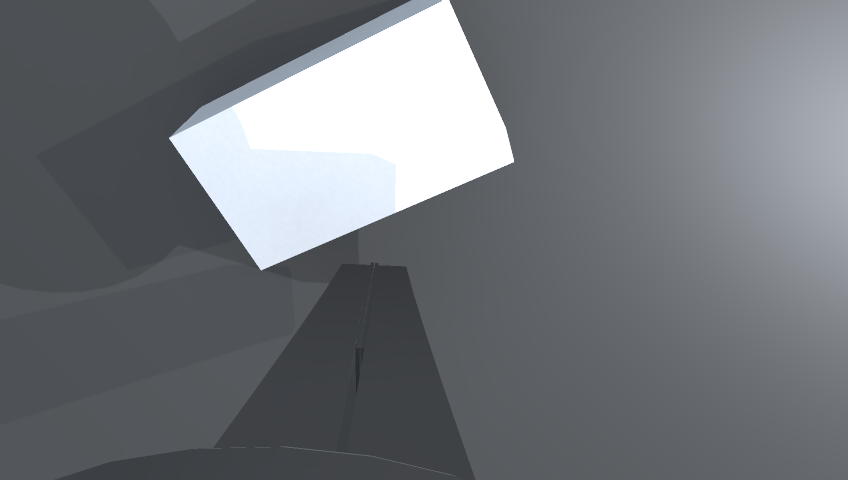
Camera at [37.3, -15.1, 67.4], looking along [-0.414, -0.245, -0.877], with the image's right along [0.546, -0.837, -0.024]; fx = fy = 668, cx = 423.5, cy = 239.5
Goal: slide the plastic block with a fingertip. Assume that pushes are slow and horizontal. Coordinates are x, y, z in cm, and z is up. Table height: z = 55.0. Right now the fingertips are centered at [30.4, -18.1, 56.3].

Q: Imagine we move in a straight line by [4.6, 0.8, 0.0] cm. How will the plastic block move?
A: It slides, and turns counterclockwise by about 30° (seen from above).
